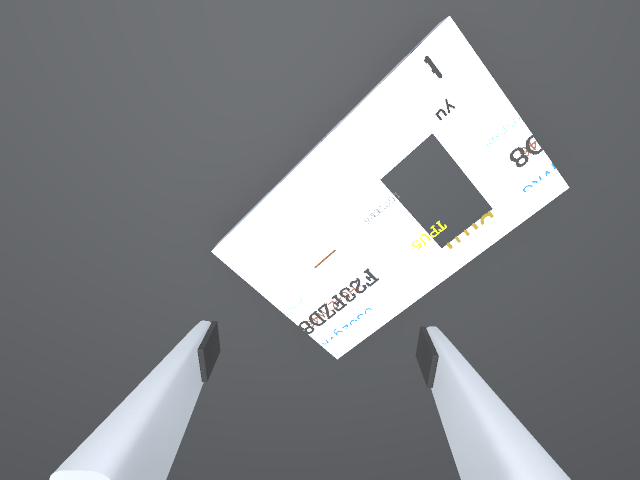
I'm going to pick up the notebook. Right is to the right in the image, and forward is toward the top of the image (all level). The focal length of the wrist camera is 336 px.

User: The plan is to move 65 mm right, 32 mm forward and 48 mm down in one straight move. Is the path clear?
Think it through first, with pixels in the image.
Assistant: Path of the gripper's tip: (318, 338) to (444, 230)
Height above the table: 44 mm to -4 mm
After 58 mm, a finger hits the notebook at (317, 272).
Answer: No.
